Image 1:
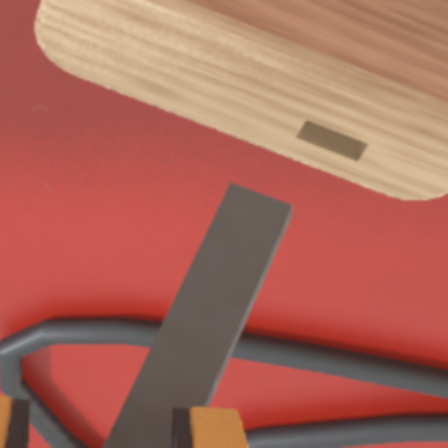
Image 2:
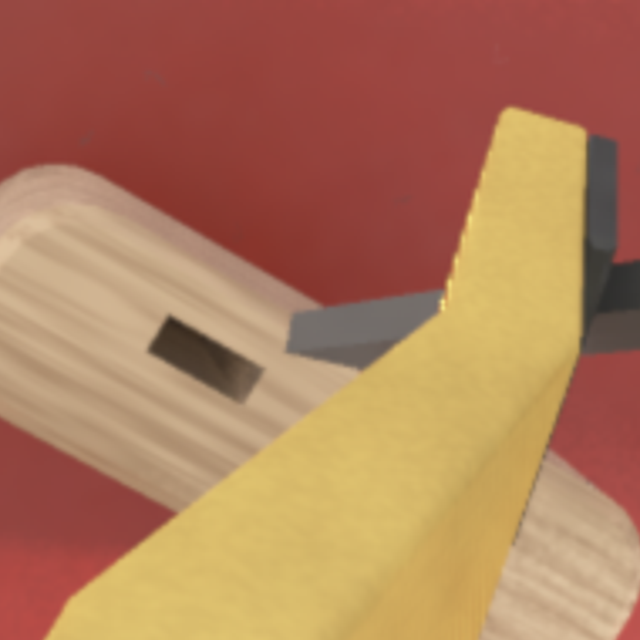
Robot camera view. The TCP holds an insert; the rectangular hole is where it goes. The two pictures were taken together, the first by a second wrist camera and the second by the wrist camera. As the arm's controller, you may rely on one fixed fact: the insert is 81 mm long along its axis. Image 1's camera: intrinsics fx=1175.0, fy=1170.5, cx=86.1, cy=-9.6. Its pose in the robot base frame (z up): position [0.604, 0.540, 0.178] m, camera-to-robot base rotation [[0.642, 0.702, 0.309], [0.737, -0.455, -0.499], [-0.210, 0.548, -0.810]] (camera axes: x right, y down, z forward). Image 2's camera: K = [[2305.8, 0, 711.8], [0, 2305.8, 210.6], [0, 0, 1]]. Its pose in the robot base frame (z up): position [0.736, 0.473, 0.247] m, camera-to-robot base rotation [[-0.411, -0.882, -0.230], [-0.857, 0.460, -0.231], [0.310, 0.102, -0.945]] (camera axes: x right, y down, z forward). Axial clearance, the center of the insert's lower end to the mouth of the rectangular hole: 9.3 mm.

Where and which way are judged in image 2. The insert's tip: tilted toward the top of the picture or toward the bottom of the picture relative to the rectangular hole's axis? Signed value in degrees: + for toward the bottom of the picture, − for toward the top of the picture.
11
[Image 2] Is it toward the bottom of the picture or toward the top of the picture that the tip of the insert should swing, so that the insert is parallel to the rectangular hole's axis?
up
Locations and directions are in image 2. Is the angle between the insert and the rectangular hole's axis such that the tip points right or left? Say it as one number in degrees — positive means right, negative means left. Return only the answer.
-19
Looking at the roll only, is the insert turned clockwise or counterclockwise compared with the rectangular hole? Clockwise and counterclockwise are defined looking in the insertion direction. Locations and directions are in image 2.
counterclockwise
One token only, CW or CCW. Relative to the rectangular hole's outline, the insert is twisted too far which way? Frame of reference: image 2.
CCW
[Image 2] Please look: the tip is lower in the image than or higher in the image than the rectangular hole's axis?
higher
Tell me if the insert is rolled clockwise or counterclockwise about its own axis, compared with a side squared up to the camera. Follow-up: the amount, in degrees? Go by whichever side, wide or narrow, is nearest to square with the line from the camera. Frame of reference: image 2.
clockwise, 18°
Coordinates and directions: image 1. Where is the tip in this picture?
(260, 199)
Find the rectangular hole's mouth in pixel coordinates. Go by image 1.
(332, 140)
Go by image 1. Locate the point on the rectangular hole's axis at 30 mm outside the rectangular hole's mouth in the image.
(322, 294)
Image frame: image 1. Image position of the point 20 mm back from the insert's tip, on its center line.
(206, 317)
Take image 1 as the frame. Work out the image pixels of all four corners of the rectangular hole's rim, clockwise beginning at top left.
(306, 119), (368, 144), (357, 161), (295, 137)
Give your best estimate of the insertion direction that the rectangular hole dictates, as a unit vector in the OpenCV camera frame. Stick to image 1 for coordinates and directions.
[0.21, -0.55, 0.81]
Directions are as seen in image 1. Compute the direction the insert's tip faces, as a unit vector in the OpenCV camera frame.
[0.45, -0.70, 0.56]
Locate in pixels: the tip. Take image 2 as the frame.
(338, 344)
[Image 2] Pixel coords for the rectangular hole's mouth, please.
(206, 360)
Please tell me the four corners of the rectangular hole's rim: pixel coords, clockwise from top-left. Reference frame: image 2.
(168, 313), (265, 368), (242, 406), (145, 351)
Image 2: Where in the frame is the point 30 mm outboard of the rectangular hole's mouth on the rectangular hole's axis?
(246, 424)
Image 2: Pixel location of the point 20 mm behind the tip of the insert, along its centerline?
(456, 329)
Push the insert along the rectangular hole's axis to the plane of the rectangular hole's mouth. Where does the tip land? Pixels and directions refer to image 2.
(321, 328)
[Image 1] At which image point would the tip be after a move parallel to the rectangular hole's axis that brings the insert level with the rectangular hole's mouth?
(266, 157)
